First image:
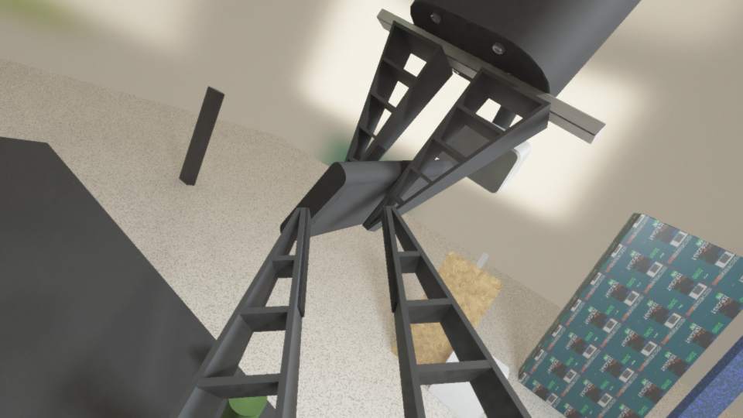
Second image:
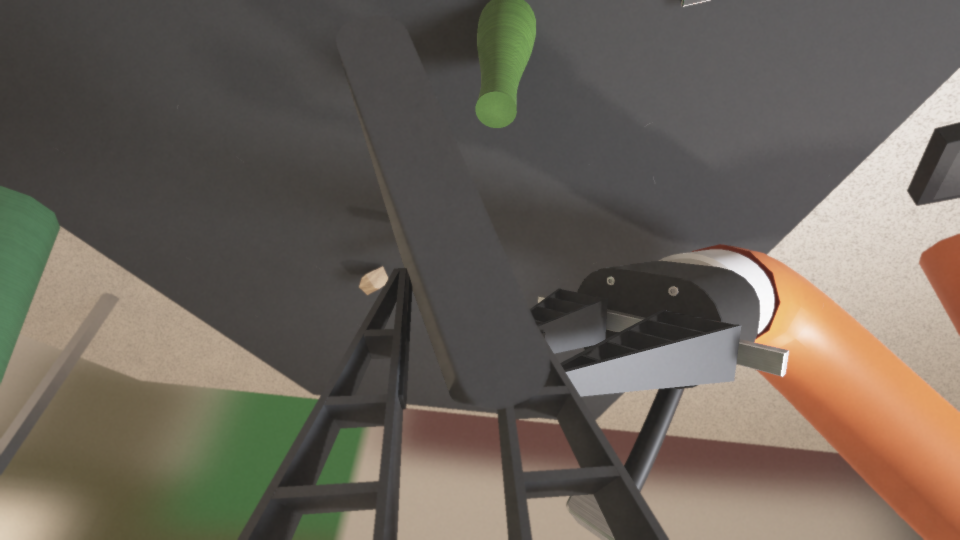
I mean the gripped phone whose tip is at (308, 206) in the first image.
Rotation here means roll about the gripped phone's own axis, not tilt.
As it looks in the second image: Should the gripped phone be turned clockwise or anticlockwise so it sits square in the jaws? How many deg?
19° clockwise
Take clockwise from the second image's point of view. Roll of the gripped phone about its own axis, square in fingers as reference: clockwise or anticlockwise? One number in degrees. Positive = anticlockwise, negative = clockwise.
19
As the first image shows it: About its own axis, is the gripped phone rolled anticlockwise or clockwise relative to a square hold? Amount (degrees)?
19° clockwise
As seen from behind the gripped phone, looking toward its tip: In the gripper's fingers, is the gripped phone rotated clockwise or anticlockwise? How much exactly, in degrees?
19° anticlockwise
